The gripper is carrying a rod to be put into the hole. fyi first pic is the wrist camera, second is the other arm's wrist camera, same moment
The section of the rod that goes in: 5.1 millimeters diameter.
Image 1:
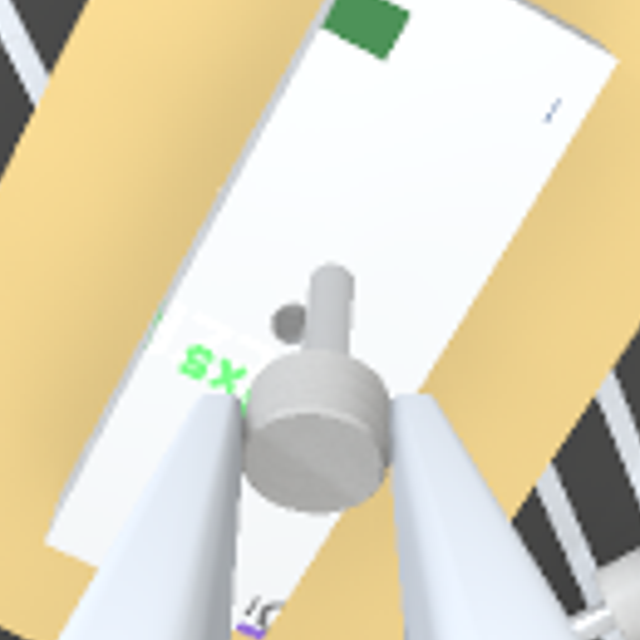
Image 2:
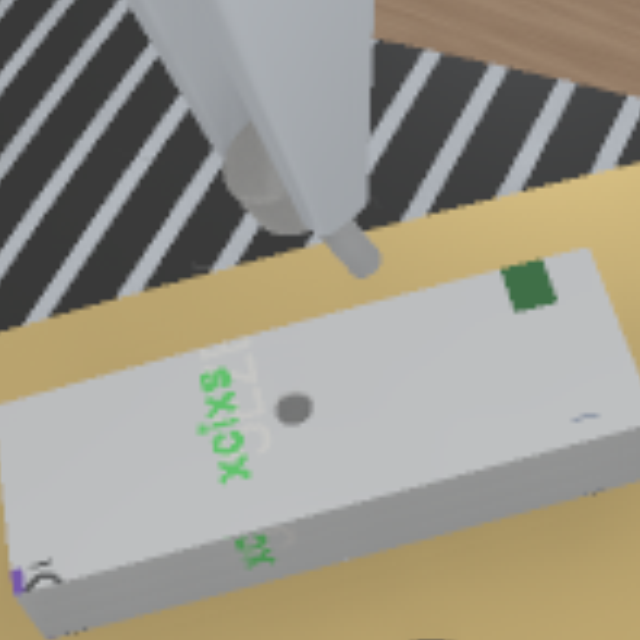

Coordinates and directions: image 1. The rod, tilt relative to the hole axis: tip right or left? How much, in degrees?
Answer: 4° right
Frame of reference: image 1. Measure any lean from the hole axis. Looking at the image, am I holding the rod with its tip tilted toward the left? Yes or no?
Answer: No
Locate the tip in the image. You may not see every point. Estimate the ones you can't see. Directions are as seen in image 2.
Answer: [366, 263]
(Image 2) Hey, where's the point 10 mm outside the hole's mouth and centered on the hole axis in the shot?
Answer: [281, 370]
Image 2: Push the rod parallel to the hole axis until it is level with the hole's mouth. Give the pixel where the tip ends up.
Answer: [389, 364]
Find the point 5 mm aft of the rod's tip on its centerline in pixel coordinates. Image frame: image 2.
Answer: [352, 246]
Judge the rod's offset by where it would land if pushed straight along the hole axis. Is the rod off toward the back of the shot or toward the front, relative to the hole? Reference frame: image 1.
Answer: Toward the front
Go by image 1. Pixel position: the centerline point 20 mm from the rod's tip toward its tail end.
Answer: [320, 396]
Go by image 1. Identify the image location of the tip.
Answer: [332, 279]
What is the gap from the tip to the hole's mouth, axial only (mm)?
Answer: 24.9
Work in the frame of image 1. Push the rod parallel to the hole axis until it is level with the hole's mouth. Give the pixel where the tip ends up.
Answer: [329, 214]
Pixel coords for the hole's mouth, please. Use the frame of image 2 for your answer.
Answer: [293, 407]
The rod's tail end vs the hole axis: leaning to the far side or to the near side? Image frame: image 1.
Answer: far side
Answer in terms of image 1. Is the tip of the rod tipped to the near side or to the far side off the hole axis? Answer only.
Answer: near side
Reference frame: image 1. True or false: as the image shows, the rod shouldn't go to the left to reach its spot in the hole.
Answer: False
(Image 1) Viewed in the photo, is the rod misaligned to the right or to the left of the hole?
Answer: Right
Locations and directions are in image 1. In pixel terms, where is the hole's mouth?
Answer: [293, 325]
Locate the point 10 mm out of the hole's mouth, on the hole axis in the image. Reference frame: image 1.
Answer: [292, 354]
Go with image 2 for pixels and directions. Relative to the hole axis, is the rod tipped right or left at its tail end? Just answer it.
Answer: left
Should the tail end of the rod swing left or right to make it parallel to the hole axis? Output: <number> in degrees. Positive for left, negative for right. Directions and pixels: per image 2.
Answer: -17
